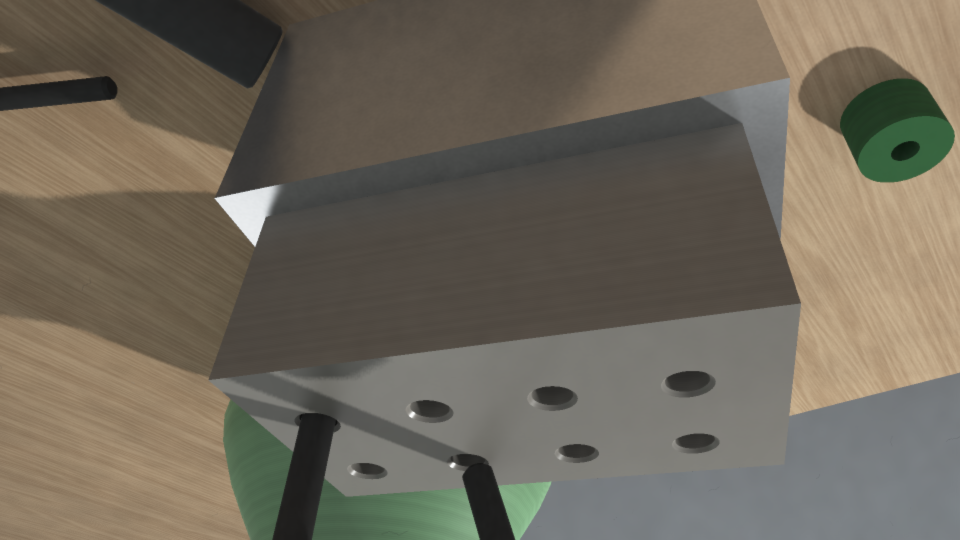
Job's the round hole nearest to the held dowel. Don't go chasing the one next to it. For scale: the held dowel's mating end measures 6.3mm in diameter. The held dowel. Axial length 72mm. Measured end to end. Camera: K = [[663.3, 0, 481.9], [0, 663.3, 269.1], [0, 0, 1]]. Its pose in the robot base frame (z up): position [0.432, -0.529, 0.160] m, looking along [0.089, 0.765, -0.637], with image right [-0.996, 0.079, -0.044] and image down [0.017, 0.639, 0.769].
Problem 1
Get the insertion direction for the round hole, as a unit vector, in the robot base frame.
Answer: [0.00, 0.00, -1.00]
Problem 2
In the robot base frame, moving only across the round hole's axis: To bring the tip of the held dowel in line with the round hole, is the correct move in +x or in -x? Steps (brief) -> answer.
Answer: Move right ≈ -1.8 mm, along [-0.99, 0.11, 0.00]
Move away from the camera ≈ -0.9 mm, along [0.11, 0.99, 0.00]
x: -1.8 × -0.99 + -0.9 × 0.11 = 1.7 mm
So: +x
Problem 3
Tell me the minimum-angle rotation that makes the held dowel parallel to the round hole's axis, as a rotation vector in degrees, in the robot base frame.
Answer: [-7, 19, 0]
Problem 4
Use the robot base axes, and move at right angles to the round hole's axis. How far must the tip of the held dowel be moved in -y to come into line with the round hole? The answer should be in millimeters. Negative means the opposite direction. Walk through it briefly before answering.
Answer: Move right ≈ -1.8 mm, along [-0.99, 0.11, 0.00]
Move away from the camera ≈ -0.9 mm, along [0.11, 0.99, 0.00]
y: -1.8 × 0.11 + -0.9 × 0.99 = -1.1 mm
So: 1.1
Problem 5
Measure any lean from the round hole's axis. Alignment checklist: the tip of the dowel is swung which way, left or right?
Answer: left
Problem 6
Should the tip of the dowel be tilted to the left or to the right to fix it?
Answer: The tip should be tilted to the right.
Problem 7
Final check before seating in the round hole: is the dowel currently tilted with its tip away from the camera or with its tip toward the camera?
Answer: It is tilted with its tip 10° away from the camera.
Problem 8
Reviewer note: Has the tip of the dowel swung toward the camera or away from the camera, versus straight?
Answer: The tip has swung 10° away from the camera.
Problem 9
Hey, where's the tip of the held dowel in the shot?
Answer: [476, 469]
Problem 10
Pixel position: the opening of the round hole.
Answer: [467, 462]
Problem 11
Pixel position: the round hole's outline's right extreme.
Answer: [485, 463]
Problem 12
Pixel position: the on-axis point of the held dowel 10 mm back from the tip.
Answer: [489, 514]
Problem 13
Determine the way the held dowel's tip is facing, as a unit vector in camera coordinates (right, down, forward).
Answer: [-0.27, -0.64, 0.72]
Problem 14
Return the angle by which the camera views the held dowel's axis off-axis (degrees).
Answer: 59°
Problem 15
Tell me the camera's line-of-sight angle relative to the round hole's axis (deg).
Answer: 67°
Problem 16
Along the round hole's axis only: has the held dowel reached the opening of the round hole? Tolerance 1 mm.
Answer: Yes
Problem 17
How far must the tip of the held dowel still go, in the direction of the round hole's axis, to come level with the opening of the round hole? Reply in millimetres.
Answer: 0.9 mm
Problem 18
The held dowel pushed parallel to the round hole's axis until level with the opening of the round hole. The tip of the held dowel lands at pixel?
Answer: [476, 465]
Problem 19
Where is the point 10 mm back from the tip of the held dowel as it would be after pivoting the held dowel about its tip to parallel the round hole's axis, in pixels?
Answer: [473, 519]
